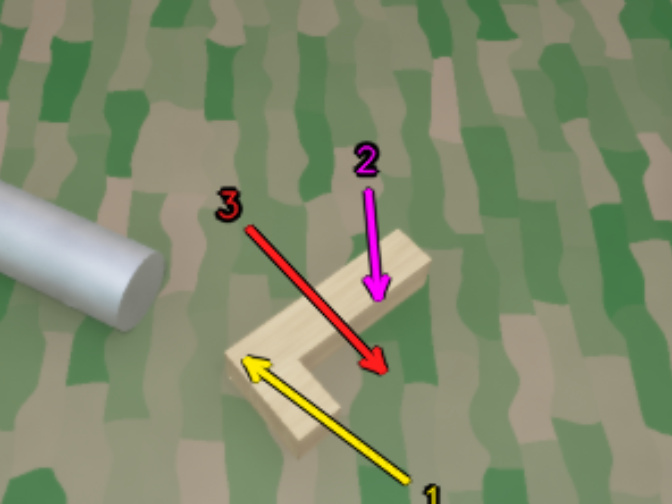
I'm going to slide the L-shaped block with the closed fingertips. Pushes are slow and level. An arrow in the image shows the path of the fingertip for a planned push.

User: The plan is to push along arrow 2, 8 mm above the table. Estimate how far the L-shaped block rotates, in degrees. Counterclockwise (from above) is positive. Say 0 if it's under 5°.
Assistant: -20
